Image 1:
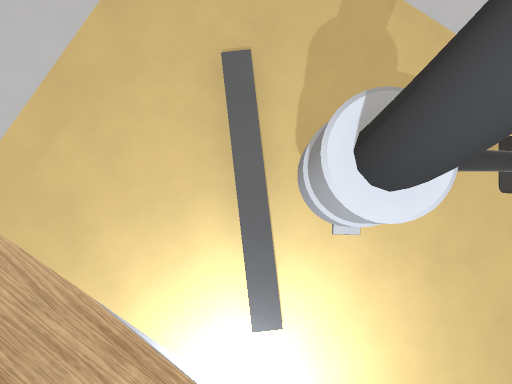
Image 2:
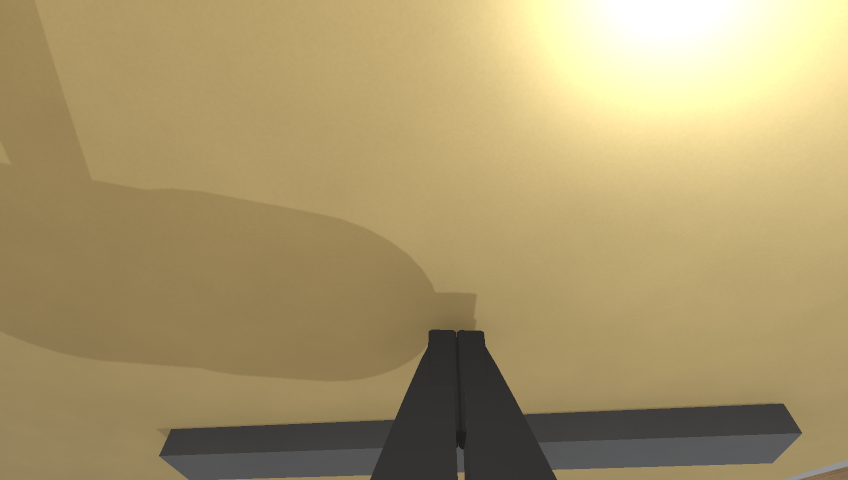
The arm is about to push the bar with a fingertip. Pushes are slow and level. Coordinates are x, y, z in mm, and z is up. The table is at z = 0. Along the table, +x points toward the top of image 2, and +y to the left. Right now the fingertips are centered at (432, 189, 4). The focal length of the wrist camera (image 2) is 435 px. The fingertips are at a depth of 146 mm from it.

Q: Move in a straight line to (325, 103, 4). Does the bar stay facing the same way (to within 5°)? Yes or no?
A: No
